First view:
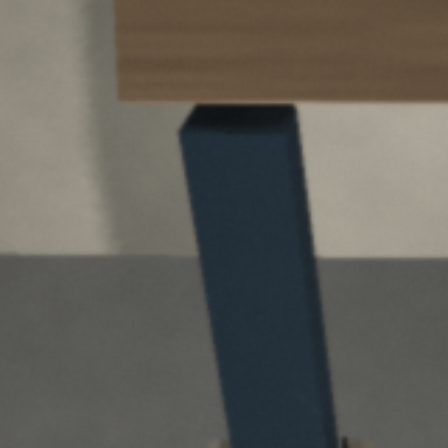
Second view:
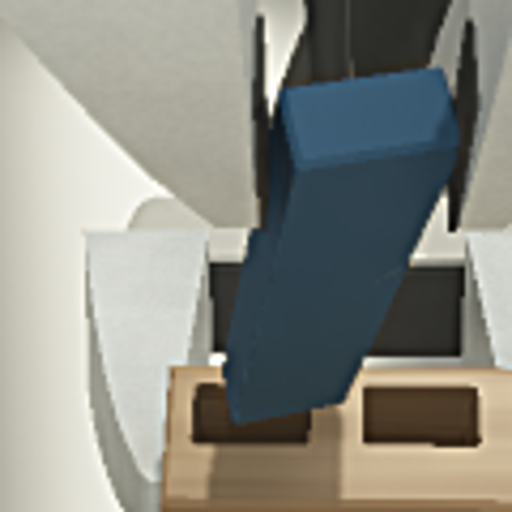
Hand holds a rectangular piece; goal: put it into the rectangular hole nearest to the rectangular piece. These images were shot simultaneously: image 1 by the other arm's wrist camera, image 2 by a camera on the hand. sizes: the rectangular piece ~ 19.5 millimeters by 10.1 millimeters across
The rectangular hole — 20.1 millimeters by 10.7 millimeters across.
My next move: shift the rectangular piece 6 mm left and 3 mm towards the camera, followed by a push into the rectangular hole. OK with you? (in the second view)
No. Tilt the rectangular piece's tail end 7° left and 4° away from the camera, pivoting on its tip. Roll it 14° clockwise, as seen from its tail end. Then make that move, and guide it straight in.

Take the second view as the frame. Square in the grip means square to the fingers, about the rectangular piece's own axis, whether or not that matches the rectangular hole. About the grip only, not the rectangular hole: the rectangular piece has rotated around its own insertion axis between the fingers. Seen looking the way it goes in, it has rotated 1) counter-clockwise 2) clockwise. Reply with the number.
1

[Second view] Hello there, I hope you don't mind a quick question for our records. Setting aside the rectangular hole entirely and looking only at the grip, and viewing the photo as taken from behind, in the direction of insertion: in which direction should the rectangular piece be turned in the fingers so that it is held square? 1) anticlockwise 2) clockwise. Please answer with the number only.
2
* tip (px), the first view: (237, 115)
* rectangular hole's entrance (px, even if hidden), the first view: (207, 85)
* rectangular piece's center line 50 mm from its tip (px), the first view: (271, 347)
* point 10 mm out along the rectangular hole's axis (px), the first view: (208, 137)
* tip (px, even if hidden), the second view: (283, 386)
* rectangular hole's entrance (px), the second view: (251, 414)
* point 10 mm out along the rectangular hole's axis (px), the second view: (249, 392)
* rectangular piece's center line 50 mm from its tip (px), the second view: (321, 271)
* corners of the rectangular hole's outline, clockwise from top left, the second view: (193, 383), (310, 384), (310, 445), (190, 444)
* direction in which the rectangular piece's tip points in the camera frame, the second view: [-0.14, 0.47, 0.87]
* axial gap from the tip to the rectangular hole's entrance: 4 mm
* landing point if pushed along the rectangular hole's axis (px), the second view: (283, 395)
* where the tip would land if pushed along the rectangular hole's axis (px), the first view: (237, 93)
